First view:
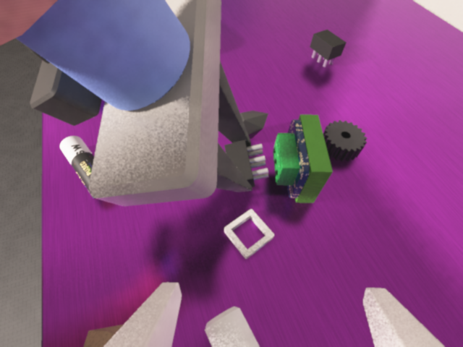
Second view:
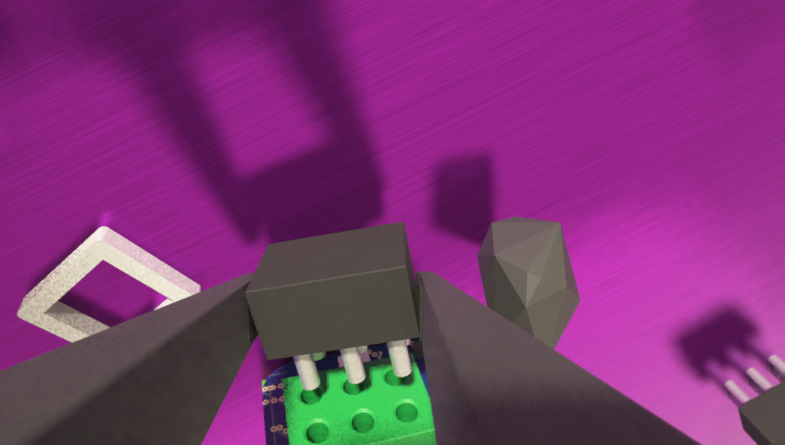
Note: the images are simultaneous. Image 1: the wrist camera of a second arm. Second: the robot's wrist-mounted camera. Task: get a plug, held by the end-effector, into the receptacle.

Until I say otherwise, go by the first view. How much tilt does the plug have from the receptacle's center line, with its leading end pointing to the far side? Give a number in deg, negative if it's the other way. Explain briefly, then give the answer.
If it were straight, the plug would be seen about 81° from end-on
It's seen about 87° from end-on
Its back end leans 87 - 81 = 6° to the far side, so its leading end points to the near side
Final answer: -6
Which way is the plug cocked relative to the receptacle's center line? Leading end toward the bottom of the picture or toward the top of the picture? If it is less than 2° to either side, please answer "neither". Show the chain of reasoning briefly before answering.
Leading end at (265, 160)
20 mm back along its center line: (243, 165)
If it were straight, that would be at (243, 160)
The difference has a component of 5.3 px toward the bottom of the picture
At about 1.09 px/mm, that's 5.3 / 1.09 = 4.9 mm
Its back end leans asin(4.9 / 20) = 14° that way, so its leading end points toward the top of the picture
Final answer: up
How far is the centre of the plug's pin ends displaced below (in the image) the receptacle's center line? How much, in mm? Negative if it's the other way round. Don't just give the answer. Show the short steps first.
Leading end at (265, 160), receptacle at (277, 158)
Gap along the axis ≈ 10.0 mm
Pushed straight in, it lands at (275, 160)
Its miss has a component of 2.0 px toward the bottom of the picture
Scale that way ≈ 1.1 px/mm
Offset = 2.0 / 1.1 = 1.8 mm
Final answer: 1.8
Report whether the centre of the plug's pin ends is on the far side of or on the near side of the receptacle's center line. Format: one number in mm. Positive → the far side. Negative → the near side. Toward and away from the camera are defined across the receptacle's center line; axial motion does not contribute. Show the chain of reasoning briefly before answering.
The first view: leading end at (265, 160), receptacle at (277, 158)
The second view: leading end at (358, 362), receptacle at (358, 401)
Let g be the gap along the axis, d the offset away from the first view's camera, and s the offset downward in the first view
s ≈ 1.8 mm
In the first view it looks 10.7 mm out along the axis: 0.98 g + 0.2 d = 10.7
In the second view it looks 9.9 mm out along the axis: 0.6 g + 0.71 d + 0.37 s = 9.9
Solving: g = 10.0 mm, d = 4.6 mm
Final answer: 4.6
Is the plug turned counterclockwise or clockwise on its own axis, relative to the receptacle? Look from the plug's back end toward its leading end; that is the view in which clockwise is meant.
clockwise
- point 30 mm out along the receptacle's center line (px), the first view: (243, 158)
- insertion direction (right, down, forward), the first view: [1.00, 0.02, 0.03]
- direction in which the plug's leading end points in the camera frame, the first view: [0.97, -0.21, -0.08]
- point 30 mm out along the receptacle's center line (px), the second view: (354, 321)
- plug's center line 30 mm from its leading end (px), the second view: (333, 265)
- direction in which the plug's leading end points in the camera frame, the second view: [0.18, 0.90, 0.39]
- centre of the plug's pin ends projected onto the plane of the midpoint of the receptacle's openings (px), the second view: (359, 386)
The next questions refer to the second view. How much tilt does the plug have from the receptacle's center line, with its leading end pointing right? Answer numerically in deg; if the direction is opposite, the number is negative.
10
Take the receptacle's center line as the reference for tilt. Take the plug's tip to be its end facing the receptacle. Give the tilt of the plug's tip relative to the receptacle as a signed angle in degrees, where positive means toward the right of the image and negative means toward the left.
+10°
